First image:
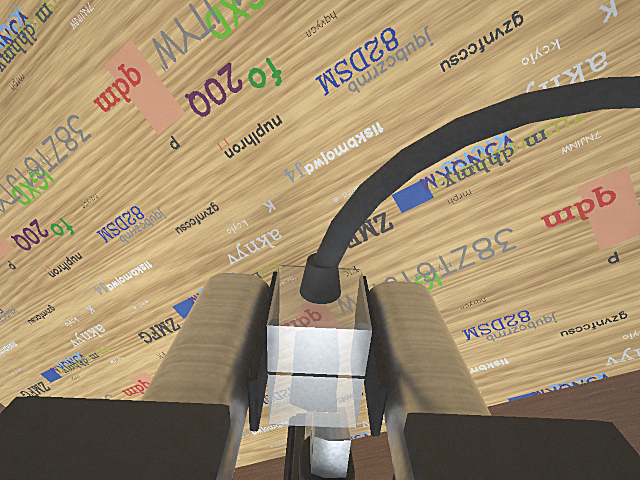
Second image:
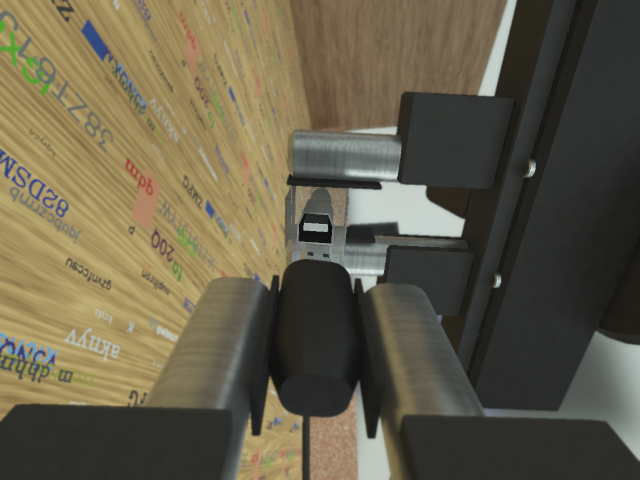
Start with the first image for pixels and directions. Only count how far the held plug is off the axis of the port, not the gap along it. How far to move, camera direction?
0.7 mm away from the camera.
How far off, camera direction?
0.7 mm too close to the camera.
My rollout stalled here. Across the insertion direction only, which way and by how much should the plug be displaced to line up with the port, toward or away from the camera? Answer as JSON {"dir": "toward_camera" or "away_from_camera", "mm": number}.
{"dir": "away_from_camera", "mm": 0.7}
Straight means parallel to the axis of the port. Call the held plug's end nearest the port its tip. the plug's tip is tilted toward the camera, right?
no
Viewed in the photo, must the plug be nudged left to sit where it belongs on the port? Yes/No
Yes
